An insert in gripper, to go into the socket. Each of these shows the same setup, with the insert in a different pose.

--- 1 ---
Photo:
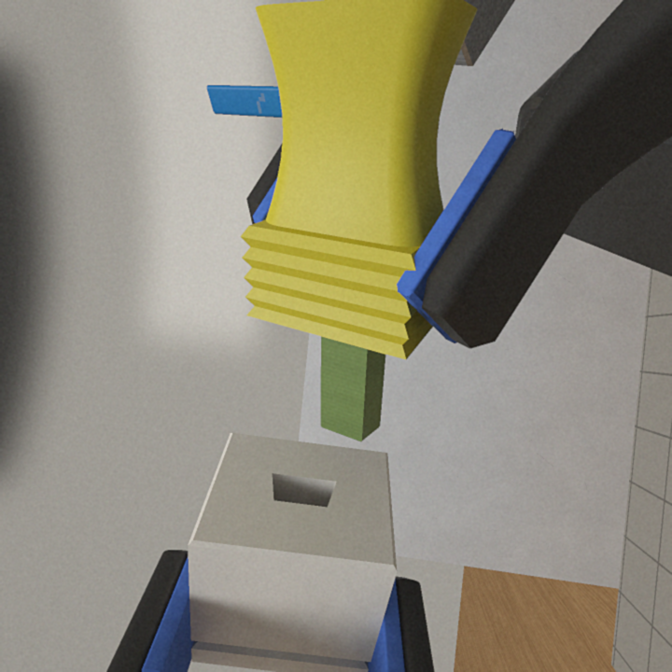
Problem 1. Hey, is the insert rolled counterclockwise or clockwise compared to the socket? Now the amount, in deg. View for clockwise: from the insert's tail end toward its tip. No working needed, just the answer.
clockwise, 26°
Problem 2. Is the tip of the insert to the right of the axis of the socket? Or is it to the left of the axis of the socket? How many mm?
right, 4.4 mm
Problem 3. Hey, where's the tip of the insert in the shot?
(347, 426)
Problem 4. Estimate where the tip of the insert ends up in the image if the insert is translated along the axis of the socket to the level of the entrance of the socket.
(342, 455)
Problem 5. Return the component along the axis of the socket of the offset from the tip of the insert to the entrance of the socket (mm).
4.9 mm

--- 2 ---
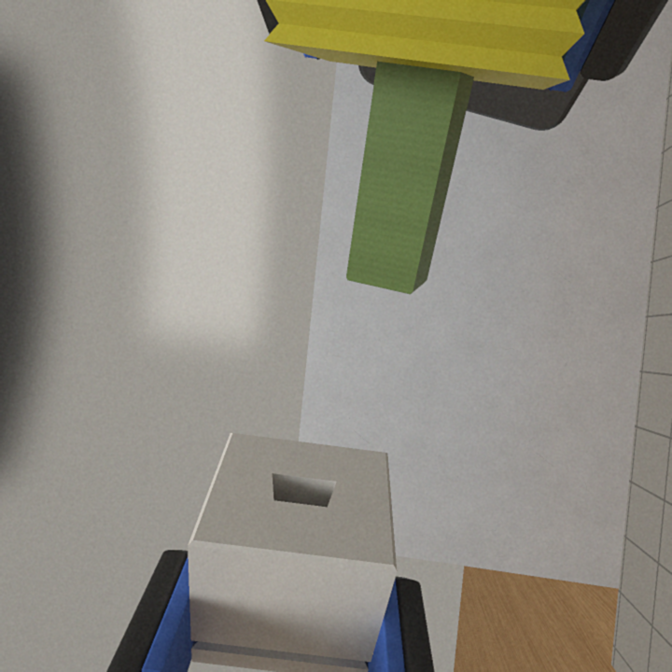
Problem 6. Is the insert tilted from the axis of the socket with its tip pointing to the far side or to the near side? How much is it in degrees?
0°
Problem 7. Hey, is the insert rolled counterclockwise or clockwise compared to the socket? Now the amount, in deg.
clockwise, 14°
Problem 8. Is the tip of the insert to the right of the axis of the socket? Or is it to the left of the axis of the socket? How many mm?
right, 4.8 mm
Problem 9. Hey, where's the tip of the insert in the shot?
(382, 280)
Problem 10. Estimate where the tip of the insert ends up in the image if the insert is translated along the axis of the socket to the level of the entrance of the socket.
(341, 505)
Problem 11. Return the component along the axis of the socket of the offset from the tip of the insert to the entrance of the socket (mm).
28.4 mm

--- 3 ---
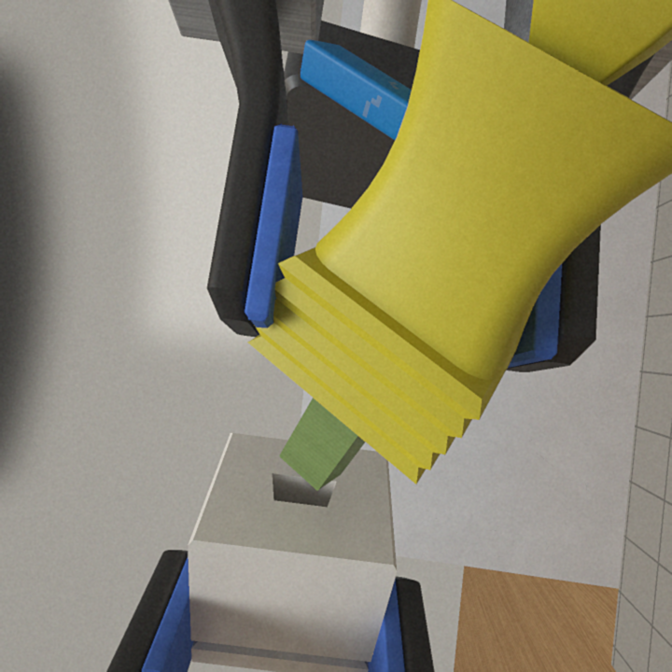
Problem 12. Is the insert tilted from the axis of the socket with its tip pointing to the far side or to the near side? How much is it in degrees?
far side, 12°
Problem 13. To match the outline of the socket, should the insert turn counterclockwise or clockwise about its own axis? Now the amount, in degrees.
counterclockwise, 28°
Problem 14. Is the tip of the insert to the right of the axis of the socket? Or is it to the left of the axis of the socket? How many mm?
right, 0.1 mm
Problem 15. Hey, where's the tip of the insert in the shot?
(306, 464)
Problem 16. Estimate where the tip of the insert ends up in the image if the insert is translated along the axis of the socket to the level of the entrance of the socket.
(303, 489)
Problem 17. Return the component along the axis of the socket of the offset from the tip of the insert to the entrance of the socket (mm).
4.1 mm

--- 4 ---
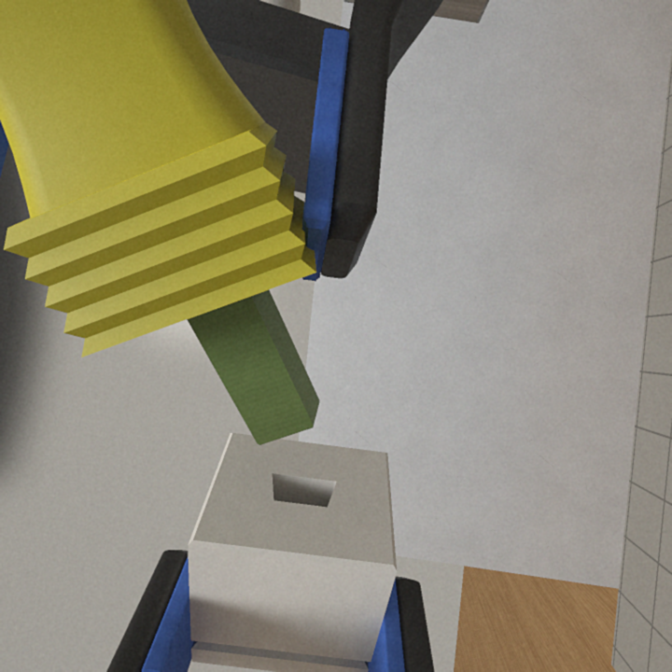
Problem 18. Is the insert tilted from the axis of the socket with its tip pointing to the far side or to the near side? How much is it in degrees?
far side, 1°
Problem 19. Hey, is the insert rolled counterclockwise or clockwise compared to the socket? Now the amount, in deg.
counterclockwise, 7°
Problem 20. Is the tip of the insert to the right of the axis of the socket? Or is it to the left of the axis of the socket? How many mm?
left, 2.5 mm
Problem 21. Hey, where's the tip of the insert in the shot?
(286, 425)
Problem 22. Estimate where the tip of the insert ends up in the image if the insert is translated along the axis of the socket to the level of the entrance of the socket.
(278, 511)
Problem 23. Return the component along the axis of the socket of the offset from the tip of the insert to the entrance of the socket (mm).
12.4 mm

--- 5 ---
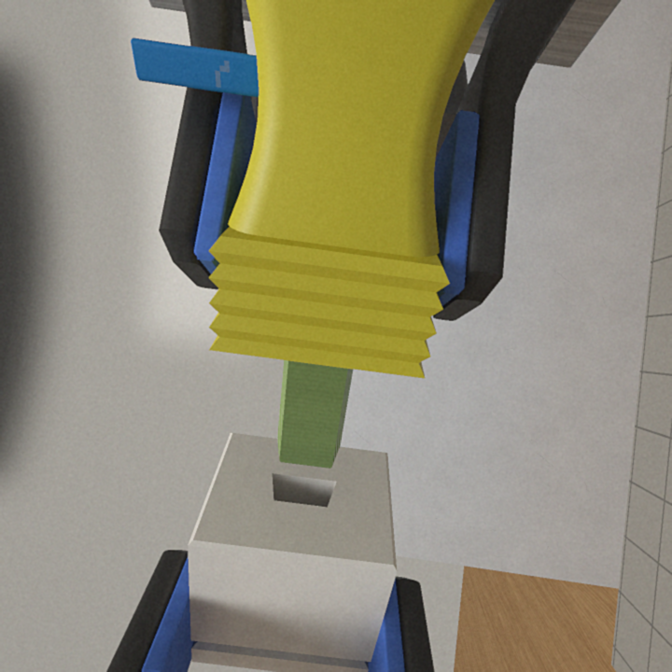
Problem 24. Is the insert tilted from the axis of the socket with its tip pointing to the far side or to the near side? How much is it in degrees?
0°
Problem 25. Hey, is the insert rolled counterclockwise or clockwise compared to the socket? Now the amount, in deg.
0°
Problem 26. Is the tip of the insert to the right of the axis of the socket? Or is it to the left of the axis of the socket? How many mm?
0.0 mm
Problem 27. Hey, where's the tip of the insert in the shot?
(307, 454)
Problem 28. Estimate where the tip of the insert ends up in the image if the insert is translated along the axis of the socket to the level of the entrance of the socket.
(302, 490)
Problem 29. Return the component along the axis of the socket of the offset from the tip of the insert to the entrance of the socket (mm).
5.7 mm
